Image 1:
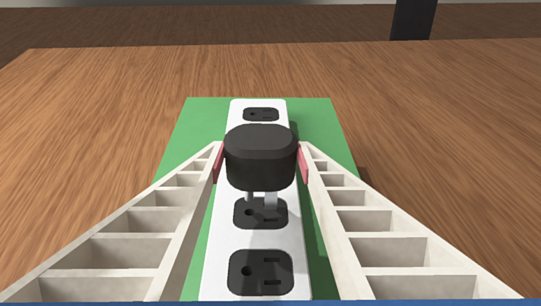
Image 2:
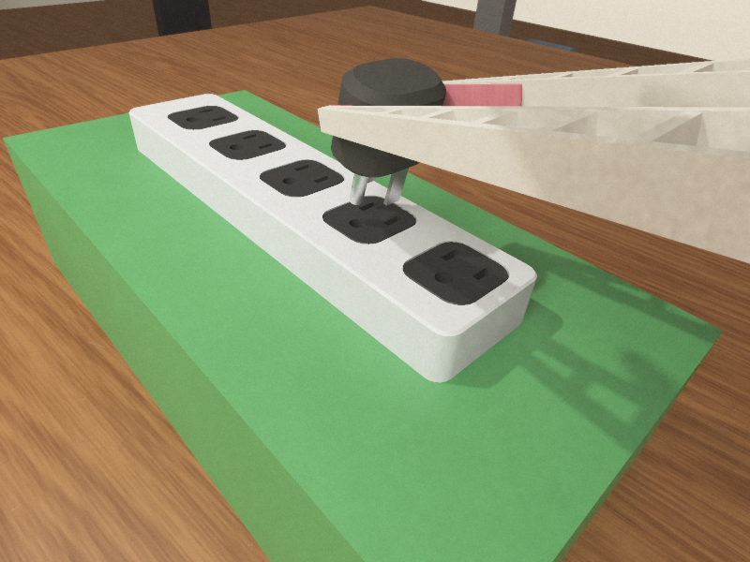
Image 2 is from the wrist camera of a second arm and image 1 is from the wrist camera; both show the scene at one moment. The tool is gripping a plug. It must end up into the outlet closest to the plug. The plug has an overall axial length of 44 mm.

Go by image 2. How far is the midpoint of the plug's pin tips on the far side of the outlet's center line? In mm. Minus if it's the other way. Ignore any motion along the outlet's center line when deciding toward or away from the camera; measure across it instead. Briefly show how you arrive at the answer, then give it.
Image 2: leading end at (368, 196), outlet at (369, 217)
Image 1: leading end at (260, 198), outlet at (260, 212)
Let g be the gap along the axis, d the offset away from image 2's camera, and s the offset to the right in image 2
s ≈ -1.0 mm
In image 2 it looks 7.2 mm out along the axis: 0.86 g + 0.51 d = 7.2
In image 1 it looks -0.1 mm across the axis (right is positive): 0.7 d + 0.71 s = -0.1
Solving: g = 7.9 mm, d = 0.9 mm
Answer: +0.9
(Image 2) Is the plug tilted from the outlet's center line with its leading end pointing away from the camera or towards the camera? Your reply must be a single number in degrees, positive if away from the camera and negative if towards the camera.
+8
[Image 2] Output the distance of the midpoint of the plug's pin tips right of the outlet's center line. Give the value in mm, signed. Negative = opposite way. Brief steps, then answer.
Leading end at (368, 196), outlet at (369, 217)
Gap along the axis ≈ 7.9 mm
Pushed straight in, it lands at (367, 216)
Its miss has a component of 2.8 px left
Scale that way ≈ 2.82 px/mm
Offset = 2.8 / 2.82 = 1.0 mm
Answer: -1.0
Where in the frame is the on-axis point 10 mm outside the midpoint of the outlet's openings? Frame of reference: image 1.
(260, 197)
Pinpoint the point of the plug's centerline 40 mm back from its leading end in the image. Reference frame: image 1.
(260, 141)
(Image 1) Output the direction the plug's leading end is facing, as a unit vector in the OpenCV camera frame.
[-0.02, 0.73, 0.69]
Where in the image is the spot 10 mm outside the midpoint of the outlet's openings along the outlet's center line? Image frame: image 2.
(371, 192)
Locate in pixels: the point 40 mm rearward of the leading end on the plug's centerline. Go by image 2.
(395, 86)
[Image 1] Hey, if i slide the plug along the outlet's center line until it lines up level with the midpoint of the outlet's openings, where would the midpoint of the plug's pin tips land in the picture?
(260, 210)
